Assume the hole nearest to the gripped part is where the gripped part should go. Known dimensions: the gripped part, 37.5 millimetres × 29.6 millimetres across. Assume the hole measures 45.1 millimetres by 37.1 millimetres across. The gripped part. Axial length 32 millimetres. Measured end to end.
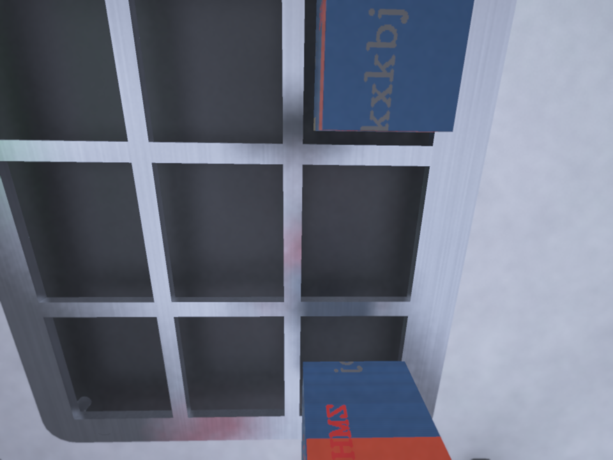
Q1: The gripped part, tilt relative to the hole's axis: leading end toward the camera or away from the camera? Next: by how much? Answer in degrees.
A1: 0.1° toward
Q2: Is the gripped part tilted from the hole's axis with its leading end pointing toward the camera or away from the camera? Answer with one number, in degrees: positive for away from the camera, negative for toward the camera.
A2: -0.1
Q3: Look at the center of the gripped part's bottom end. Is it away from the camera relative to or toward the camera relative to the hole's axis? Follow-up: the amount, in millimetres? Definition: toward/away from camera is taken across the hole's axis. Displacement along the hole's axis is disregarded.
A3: 1 mm toward
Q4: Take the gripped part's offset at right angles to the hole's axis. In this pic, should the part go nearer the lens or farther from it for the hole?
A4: Farther
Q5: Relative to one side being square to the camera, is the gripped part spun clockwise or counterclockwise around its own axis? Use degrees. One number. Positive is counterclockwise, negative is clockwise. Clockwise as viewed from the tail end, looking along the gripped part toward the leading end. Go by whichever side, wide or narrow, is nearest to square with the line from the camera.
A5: -12.0
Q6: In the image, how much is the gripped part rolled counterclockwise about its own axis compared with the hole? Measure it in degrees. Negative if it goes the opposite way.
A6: 0.0
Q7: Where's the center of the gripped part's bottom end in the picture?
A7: (349, 410)
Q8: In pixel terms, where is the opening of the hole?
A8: (350, 368)
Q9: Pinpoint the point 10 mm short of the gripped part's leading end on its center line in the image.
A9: (356, 442)
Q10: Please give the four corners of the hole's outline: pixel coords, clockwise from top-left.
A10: (300, 316), (408, 315), (393, 414), (299, 416)
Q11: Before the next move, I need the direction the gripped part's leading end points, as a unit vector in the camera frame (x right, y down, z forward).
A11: [-0.03, -0.32, 0.95]
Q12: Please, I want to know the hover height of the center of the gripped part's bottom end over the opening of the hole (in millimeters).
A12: 18
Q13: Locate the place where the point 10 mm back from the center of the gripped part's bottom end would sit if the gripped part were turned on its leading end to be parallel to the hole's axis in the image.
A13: (356, 442)
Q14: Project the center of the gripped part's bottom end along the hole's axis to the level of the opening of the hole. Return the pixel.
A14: (341, 367)
